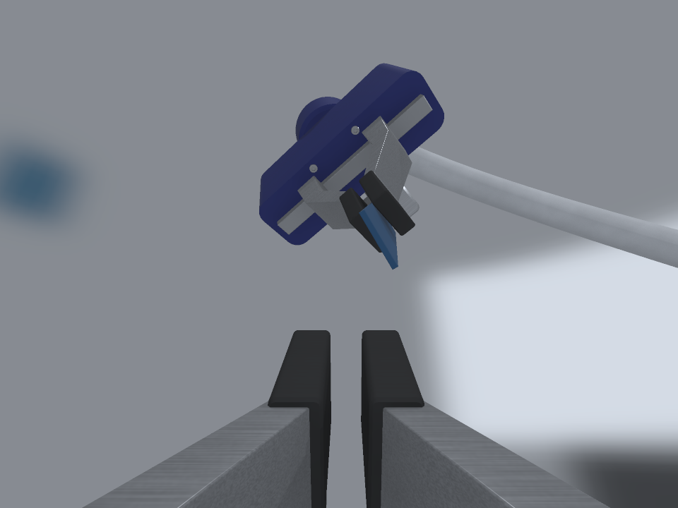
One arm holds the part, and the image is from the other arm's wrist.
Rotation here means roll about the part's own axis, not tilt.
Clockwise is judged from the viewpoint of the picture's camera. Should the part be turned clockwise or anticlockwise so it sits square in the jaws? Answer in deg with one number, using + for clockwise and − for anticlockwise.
-9
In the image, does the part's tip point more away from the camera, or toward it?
toward
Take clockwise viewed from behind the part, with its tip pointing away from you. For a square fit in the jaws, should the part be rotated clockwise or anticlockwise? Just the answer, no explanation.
clockwise
